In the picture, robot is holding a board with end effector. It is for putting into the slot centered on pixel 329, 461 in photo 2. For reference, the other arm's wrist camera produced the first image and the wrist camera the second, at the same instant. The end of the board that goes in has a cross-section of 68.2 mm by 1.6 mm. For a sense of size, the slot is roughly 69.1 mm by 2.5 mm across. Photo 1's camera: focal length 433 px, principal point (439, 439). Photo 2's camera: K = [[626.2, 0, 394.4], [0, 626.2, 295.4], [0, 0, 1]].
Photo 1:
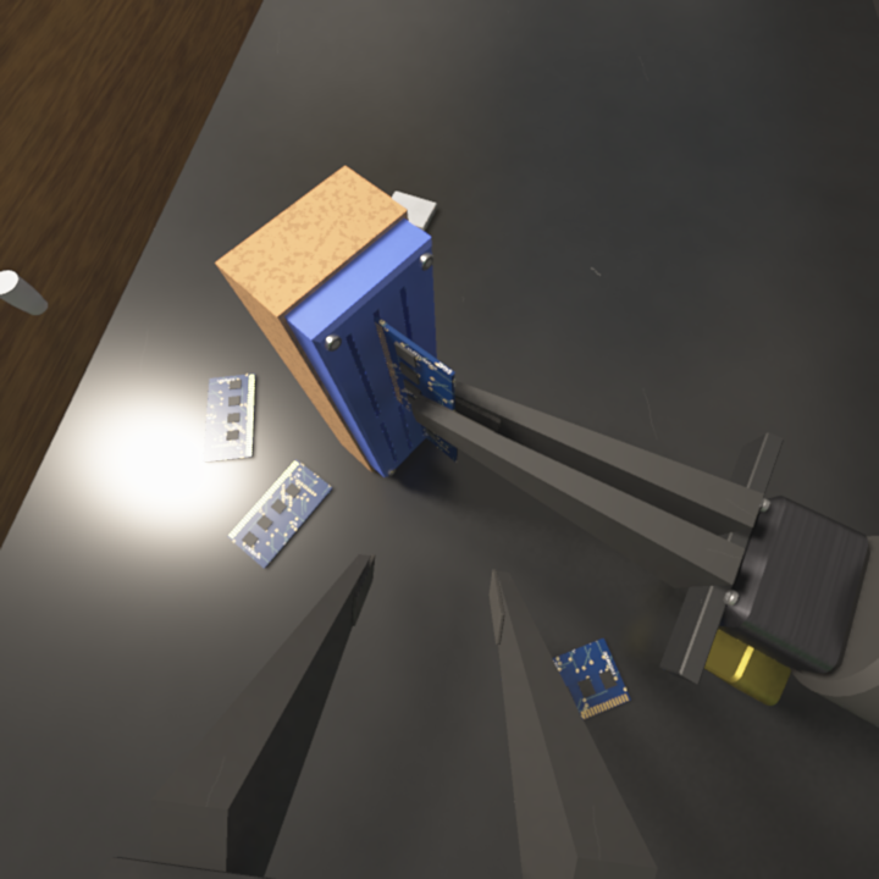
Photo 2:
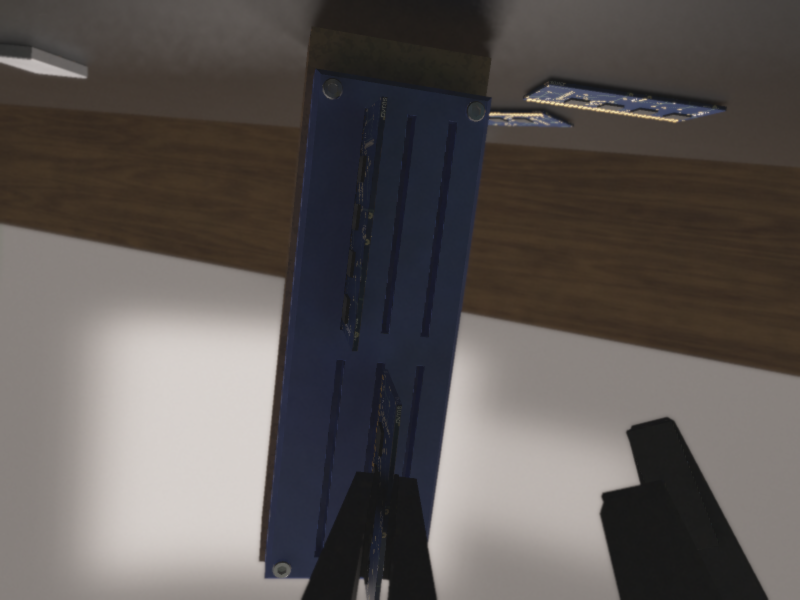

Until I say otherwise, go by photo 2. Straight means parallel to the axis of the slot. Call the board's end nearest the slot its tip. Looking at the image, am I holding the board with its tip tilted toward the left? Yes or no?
No
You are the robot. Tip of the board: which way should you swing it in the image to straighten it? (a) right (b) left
b
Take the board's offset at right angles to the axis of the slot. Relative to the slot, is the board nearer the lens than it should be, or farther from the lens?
Farther
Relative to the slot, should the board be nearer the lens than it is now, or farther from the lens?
Nearer
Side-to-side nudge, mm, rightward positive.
-13.8 mm
